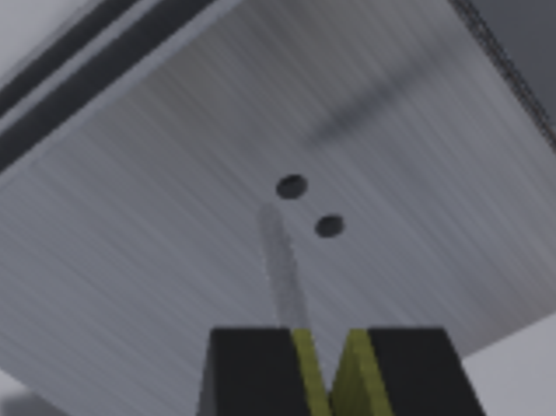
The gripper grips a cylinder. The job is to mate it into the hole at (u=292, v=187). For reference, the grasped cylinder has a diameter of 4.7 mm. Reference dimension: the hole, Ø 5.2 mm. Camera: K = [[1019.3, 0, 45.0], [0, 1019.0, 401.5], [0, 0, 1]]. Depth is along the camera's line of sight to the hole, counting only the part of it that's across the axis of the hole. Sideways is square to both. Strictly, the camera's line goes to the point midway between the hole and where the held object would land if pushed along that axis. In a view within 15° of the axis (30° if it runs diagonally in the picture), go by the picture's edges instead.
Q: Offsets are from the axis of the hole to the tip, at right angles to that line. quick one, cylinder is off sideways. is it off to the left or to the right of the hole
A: to the left
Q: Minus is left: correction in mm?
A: 4.5 mm
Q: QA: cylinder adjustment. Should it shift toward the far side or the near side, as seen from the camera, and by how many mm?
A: Far side, 4.1 mm
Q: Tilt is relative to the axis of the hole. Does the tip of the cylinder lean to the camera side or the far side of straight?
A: It leans to the far side, by 2.7°.
